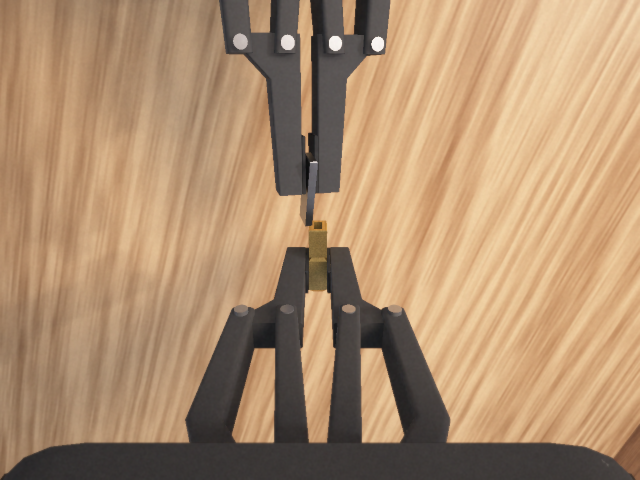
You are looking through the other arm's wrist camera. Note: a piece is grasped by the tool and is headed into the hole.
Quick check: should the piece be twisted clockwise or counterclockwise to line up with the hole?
clockwise
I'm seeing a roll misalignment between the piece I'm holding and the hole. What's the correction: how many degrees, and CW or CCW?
18° CW
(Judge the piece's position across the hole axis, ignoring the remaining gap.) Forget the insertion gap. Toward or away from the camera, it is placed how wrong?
Too much toward the camera
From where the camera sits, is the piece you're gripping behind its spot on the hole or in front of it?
In front
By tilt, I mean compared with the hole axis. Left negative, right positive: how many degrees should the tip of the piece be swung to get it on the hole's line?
4°
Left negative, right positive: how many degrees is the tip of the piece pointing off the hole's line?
-4°
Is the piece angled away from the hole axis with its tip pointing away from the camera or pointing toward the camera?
away
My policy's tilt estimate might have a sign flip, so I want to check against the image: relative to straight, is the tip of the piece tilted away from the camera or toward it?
The tip is tilted away from the camera.
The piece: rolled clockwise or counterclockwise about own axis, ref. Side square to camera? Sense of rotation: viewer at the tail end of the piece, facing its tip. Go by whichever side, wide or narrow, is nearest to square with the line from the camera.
counterclockwise
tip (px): (305, 220)
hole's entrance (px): (317, 225)
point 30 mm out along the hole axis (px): (317, 153)
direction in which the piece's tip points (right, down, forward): [-0.08, 0.79, 0.61]
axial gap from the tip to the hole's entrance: 3.3 mm
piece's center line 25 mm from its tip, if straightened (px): (305, 159)
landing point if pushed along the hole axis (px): (305, 228)
